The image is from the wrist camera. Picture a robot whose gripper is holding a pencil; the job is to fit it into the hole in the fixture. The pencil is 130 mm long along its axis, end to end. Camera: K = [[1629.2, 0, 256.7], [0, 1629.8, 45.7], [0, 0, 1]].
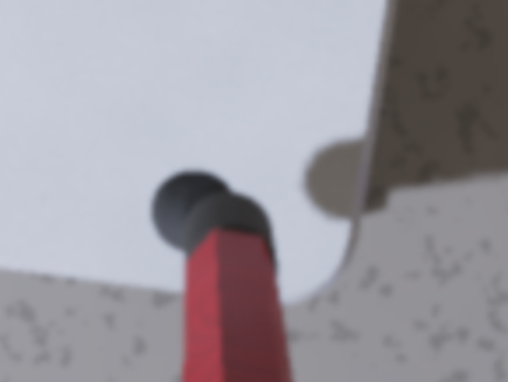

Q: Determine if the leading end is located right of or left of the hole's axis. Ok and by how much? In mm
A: 4.1 mm right

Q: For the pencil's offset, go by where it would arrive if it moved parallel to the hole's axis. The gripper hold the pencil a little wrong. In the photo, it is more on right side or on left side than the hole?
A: Right side

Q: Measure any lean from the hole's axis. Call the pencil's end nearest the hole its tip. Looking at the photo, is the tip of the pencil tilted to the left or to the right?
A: To the left.

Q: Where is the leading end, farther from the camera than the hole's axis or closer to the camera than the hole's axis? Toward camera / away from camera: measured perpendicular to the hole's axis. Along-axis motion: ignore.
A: closer

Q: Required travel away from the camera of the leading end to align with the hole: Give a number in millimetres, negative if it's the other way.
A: 2.4

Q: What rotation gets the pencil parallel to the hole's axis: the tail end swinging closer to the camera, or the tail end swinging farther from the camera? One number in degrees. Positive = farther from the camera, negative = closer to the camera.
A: 1

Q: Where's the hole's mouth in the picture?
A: (194, 211)

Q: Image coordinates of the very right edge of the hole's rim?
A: (239, 217)

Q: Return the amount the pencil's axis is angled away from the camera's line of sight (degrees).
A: 19

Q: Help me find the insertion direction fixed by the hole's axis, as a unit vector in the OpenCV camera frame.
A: [0.01, -0.23, 0.97]

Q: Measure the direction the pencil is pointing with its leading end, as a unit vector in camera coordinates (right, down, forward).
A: [-0.04, -0.22, 0.98]

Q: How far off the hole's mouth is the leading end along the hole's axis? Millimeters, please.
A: 11.9 mm

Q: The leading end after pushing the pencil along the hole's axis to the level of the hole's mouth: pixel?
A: (231, 197)

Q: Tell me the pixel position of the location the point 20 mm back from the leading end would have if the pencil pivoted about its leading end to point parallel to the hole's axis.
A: (222, 299)
